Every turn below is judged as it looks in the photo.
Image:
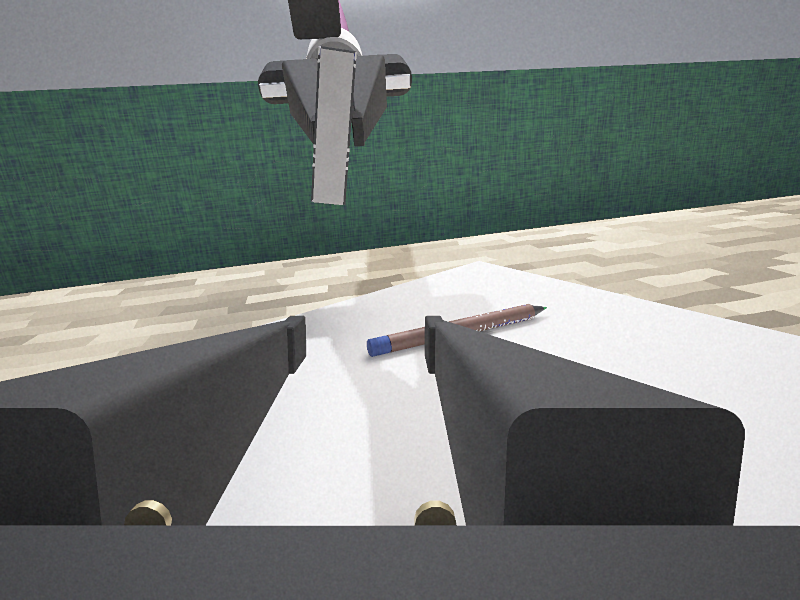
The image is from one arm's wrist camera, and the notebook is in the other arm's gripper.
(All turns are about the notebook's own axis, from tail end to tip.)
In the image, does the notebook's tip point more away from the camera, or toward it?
Toward
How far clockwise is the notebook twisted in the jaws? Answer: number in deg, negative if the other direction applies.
11
